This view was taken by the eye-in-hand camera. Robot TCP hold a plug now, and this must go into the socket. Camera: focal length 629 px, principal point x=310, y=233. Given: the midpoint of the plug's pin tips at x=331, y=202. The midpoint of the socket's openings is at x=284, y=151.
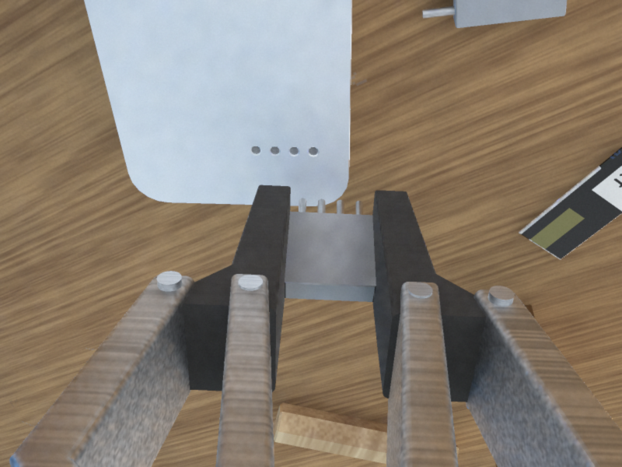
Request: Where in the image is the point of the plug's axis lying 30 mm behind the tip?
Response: x=329, y=288
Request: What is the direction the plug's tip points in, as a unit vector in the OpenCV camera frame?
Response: [0.03, -0.72, 0.70]
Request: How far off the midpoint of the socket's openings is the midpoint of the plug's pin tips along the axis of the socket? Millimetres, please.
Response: 4.3 mm
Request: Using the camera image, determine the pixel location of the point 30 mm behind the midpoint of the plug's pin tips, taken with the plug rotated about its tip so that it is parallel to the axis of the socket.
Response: x=324, y=279
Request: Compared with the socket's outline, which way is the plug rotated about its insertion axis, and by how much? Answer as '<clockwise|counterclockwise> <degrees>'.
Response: clockwise 4
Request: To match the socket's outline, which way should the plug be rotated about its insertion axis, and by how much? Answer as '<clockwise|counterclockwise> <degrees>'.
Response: counterclockwise 4
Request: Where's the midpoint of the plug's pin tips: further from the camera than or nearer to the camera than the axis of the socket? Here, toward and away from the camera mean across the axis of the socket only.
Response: Further
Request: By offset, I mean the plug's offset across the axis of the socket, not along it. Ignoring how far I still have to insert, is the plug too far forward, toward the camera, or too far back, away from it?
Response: It's too far back.
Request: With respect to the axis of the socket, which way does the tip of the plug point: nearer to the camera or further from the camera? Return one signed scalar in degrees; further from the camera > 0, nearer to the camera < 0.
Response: -6
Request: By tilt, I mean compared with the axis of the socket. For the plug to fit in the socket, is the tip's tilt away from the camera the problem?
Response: No
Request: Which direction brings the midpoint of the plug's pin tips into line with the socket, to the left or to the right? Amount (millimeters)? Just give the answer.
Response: Left, 14.2 mm
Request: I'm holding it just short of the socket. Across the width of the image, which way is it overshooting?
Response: To the right.
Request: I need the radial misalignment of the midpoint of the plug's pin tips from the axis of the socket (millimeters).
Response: 18.0 mm
